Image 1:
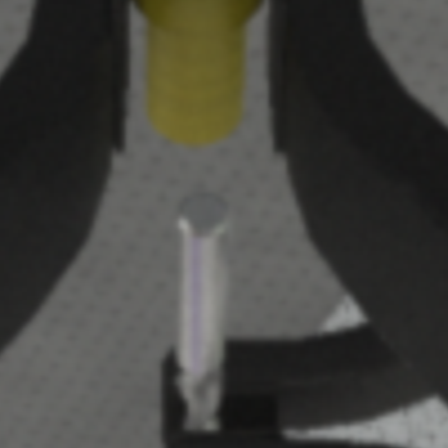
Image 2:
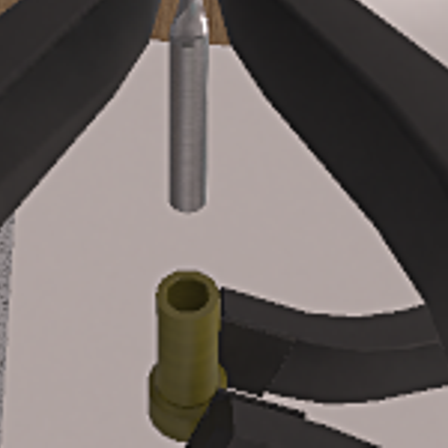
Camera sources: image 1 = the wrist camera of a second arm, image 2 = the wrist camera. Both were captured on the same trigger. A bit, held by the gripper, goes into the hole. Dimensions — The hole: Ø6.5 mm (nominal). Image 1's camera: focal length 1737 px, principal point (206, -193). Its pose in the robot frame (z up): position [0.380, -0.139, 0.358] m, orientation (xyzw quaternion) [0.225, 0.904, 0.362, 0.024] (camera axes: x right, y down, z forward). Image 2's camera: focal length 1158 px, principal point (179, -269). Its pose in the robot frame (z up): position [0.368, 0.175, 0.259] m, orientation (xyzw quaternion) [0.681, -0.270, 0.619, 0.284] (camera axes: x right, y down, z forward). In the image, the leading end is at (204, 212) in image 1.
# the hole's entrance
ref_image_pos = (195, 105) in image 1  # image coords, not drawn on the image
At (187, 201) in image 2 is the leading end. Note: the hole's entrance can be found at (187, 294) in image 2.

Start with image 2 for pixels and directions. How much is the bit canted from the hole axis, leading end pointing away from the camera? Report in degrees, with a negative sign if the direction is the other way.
0
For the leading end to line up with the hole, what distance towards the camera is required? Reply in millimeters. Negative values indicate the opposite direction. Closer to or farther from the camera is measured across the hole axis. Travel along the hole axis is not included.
-1.2
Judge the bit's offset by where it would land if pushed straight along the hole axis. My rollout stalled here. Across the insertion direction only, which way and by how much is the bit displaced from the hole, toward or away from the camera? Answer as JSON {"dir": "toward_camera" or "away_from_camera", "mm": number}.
{"dir": "toward_camera", "mm": 1.2}
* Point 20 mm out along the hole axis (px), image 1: (192, 220)
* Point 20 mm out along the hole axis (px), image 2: (187, 188)
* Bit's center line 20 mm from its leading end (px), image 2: (188, 87)
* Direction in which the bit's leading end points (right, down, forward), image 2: [0.00, 0.94, 0.34]
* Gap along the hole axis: 18.6 mm
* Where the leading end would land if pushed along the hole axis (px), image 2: (187, 300)
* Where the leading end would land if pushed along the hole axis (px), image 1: (207, 104)
